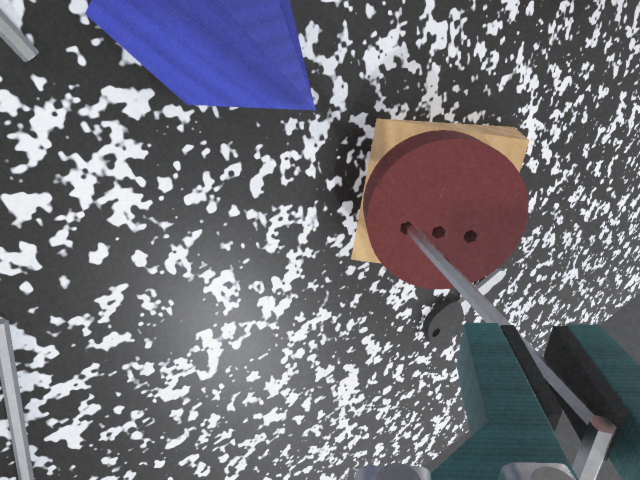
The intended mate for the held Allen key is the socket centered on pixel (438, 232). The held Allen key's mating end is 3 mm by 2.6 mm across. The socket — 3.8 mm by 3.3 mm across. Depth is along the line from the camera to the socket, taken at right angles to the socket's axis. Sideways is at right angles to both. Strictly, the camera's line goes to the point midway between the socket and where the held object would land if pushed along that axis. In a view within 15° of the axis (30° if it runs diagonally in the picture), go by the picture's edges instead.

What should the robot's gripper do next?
Tilt the held Allen key's rear end 9° to the left and 9° toward the viewer, pivoting on its tip. Twist it 8° clockwise, as seen from its rear end. Shift the held Allen key 5.6 mm to the right and 7.6 mm away from the viewer. Then guide it straight in.
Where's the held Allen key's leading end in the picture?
[412, 230]
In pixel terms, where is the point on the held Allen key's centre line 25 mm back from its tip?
[458, 280]
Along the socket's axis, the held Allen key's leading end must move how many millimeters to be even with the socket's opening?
7.3 mm
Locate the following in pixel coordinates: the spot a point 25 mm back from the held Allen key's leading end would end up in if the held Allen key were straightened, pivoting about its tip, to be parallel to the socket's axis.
[434, 276]
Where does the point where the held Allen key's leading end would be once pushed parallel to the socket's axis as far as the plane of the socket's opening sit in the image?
[407, 219]
